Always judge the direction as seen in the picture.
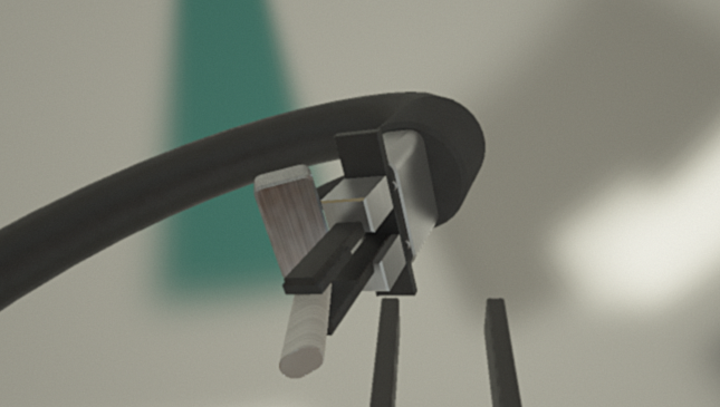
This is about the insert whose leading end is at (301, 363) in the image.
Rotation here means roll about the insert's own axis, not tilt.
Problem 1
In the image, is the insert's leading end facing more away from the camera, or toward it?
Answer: toward

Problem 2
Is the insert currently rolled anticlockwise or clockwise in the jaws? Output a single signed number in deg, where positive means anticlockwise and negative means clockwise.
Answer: +20
